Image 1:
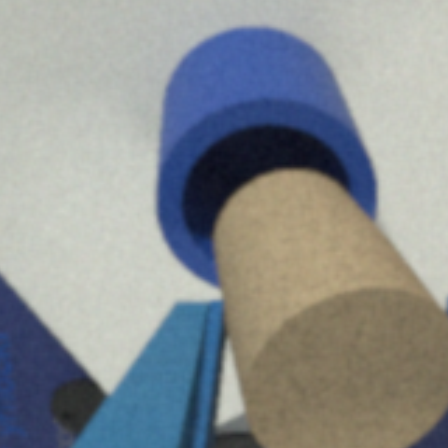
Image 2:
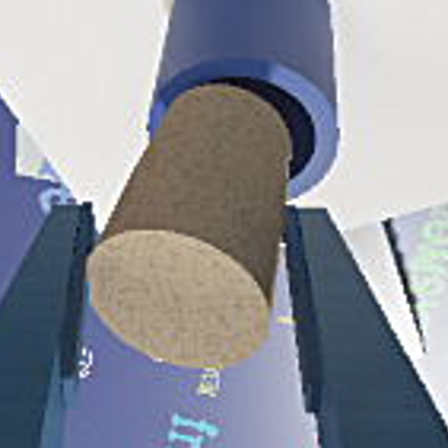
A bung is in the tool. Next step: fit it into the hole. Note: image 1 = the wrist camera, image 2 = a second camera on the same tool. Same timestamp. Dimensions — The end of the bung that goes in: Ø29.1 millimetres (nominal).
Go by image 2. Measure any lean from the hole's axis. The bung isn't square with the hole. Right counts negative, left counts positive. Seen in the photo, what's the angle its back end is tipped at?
7.9°
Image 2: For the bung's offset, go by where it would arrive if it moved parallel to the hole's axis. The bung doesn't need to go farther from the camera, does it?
Yes, it does.
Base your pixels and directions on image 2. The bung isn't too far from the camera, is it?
No, it isn't.
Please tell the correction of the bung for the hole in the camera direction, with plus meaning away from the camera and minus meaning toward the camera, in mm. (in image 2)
+4 mm
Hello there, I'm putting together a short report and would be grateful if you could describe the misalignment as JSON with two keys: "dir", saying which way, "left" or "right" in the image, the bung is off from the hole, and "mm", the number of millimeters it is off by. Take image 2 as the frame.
{"dir": "left", "mm": 3}
